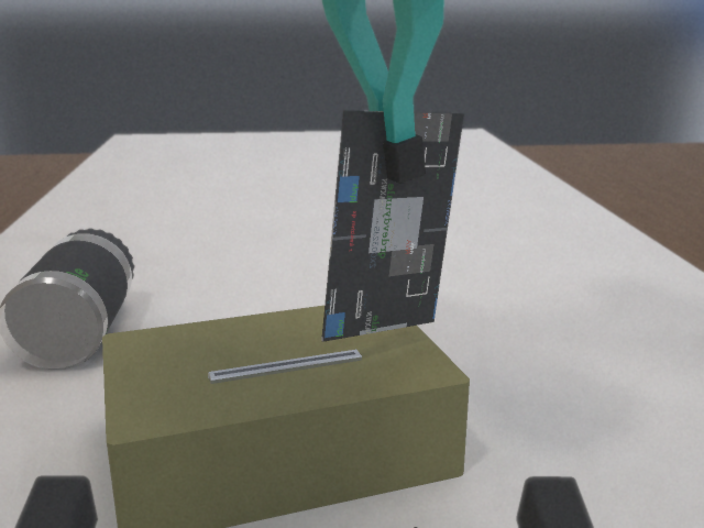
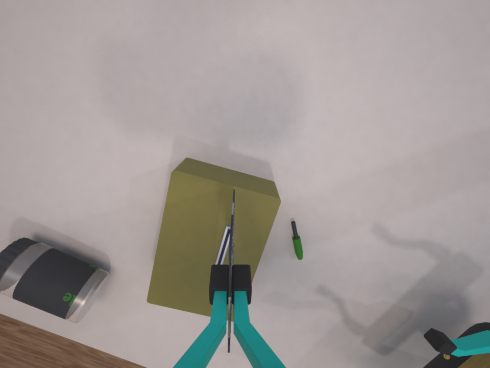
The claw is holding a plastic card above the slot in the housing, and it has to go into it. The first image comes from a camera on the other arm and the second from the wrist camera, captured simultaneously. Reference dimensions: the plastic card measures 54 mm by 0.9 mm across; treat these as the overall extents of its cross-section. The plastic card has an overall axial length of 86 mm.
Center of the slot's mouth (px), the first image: (286,363)
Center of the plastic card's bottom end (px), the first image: (380,331)
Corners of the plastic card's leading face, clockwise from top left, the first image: (324,340), (430,322), (431,322), (325,341)
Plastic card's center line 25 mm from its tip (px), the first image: (387,271)
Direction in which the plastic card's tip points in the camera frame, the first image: [-0.10, 0.95, 0.31]
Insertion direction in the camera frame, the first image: [0.00, 0.94, 0.34]
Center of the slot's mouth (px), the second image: (220,257)
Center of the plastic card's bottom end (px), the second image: (233,223)
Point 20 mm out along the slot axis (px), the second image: (218,273)
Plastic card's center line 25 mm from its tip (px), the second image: (232,238)
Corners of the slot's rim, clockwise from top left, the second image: (227,228), (230,229), (214,283), (211,283)
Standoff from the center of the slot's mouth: 8.5 mm
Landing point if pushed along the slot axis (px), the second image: (234,218)
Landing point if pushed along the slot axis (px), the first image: (380,350)

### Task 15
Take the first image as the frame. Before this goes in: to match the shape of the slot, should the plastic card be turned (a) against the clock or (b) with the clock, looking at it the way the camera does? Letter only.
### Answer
b

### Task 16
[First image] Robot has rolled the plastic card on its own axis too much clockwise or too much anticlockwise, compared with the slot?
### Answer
anticlockwise

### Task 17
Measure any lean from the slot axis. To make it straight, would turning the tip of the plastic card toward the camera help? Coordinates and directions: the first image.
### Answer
No

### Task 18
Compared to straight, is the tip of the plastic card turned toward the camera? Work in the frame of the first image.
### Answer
Yes

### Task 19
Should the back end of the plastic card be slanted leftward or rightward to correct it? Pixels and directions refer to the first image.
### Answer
It should be slanted leftward.

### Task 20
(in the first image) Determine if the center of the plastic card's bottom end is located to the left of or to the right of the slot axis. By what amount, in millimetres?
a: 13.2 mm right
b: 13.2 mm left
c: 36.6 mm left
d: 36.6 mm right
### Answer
d

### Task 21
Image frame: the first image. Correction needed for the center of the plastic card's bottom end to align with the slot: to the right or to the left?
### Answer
Left

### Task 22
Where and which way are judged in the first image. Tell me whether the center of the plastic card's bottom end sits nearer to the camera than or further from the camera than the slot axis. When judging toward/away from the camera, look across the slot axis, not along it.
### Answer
Further

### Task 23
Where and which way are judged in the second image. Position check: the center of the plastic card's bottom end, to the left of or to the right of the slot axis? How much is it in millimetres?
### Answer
Right, 6.5 mm

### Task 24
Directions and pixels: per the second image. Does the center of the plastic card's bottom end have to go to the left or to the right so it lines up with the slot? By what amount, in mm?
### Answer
Left, 6.5 mm

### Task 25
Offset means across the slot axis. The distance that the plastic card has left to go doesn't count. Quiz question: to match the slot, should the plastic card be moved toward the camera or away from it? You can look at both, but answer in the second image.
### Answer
Away from it

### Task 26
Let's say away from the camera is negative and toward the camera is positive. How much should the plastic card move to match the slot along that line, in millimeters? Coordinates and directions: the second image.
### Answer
-37.4 mm
